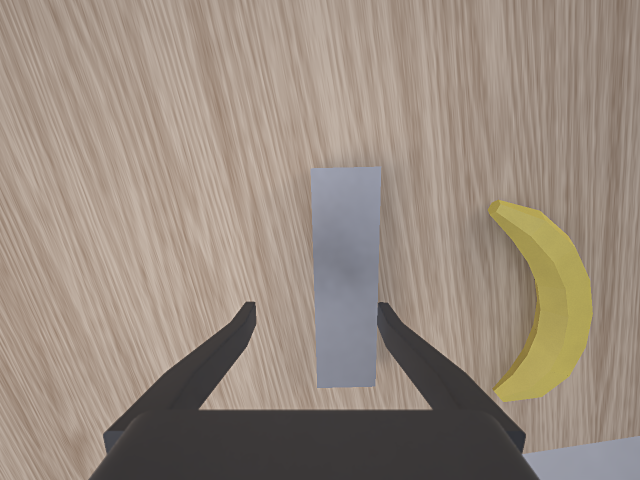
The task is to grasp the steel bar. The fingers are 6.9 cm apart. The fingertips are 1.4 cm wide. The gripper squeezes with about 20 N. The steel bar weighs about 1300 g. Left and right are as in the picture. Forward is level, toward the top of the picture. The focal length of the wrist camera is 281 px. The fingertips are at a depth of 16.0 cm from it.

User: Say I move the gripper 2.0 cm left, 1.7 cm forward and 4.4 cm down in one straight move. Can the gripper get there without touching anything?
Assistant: No

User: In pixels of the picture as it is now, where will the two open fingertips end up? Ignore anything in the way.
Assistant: [240, 260] and [337, 261]

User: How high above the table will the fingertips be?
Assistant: 1.2 cm
